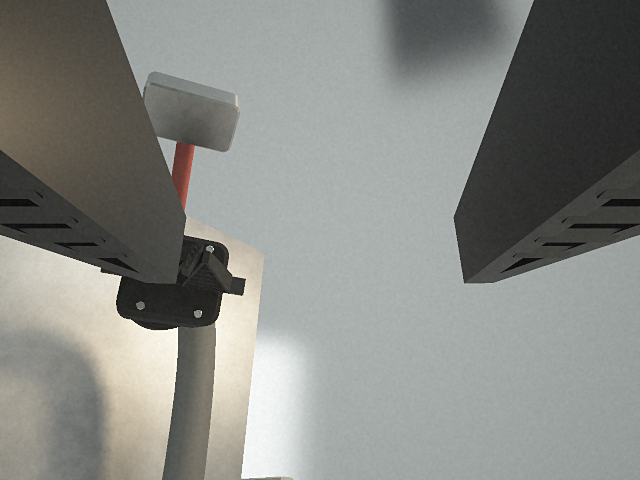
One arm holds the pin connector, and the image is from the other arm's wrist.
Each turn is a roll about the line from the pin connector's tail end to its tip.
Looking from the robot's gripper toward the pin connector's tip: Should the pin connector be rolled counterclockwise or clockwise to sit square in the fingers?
Clockwise
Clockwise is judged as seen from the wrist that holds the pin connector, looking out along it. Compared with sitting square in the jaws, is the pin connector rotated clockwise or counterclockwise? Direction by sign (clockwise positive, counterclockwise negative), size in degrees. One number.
-20
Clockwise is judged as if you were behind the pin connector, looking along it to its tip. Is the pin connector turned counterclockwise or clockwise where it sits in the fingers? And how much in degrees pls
Counterclockwise, 20 degrees
